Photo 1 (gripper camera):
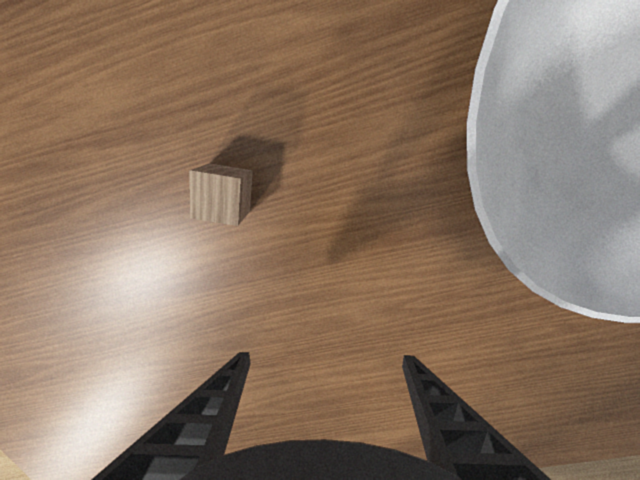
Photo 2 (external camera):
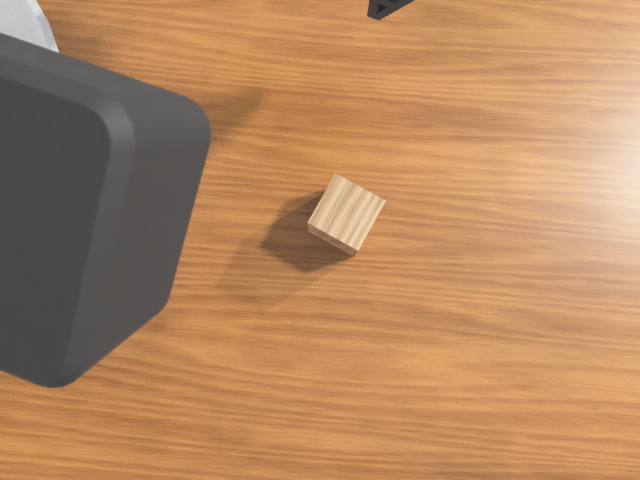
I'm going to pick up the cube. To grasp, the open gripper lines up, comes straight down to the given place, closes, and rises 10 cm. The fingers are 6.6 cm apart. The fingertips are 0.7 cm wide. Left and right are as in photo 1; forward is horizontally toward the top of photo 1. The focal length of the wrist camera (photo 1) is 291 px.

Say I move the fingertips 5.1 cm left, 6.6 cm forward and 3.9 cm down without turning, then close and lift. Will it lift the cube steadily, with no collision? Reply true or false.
true

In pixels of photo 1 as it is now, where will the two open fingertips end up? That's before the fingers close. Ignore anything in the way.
[151, 187] and [289, 188]
